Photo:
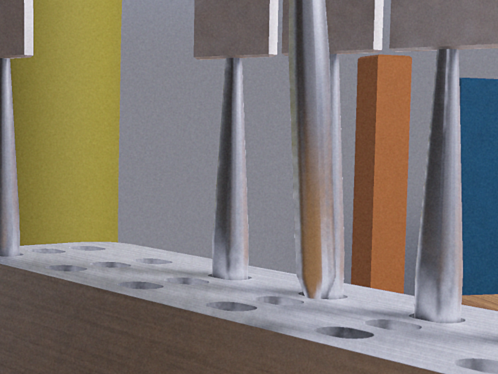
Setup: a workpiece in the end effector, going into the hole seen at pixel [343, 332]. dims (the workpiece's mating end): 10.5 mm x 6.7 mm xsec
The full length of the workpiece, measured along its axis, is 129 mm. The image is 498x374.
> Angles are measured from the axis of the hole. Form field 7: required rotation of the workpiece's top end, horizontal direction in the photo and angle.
Right, 3.4°
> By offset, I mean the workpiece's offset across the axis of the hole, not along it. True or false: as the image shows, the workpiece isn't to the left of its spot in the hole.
False
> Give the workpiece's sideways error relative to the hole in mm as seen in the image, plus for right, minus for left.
-5 mm
